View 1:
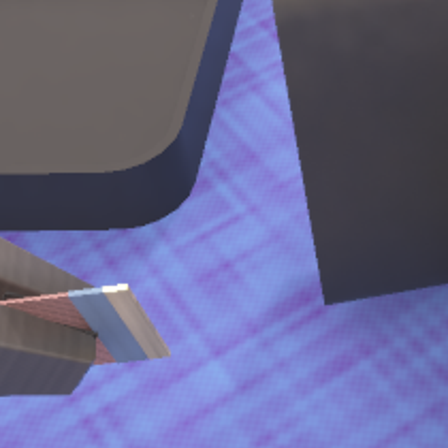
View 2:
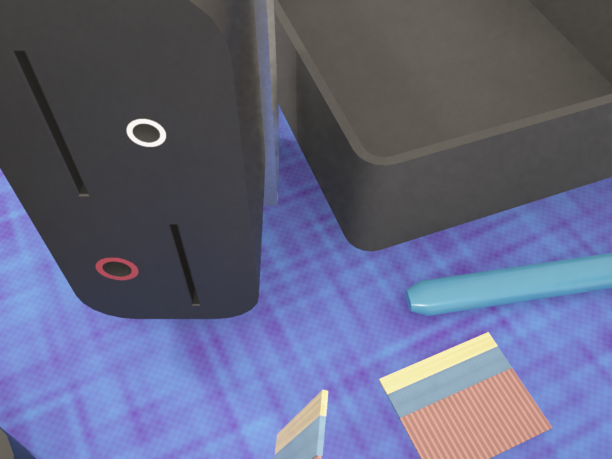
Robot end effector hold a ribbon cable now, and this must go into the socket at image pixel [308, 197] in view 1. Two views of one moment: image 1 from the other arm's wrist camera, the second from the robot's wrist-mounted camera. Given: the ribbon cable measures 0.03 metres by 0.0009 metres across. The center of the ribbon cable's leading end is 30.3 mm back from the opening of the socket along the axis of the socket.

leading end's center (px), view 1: (150, 322)
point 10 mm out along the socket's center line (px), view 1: (256, 206)
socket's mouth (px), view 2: (185, 269)
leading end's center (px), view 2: (299, 414)
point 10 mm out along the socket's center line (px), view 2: (179, 312)
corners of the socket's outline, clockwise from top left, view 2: (169, 225), (176, 225), (199, 305), (192, 305)
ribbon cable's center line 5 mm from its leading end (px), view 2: (296, 443)
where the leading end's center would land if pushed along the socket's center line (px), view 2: (300, 270)
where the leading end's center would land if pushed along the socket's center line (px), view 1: (320, 291)
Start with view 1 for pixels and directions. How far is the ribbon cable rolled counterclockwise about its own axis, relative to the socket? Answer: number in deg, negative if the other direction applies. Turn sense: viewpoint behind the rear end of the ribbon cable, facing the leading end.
-16
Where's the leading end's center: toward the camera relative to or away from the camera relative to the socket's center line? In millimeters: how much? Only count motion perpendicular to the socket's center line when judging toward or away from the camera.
toward, 15.9 mm
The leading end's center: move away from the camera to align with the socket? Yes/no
yes
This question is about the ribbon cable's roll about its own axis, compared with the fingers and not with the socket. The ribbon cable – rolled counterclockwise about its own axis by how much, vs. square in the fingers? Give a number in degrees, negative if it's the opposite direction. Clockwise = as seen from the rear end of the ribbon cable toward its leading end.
-16
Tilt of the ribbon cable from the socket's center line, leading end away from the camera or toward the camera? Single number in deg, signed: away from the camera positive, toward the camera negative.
-6
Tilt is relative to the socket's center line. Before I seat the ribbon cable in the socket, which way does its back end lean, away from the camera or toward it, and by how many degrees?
Away from the camera, by 6 degrees.
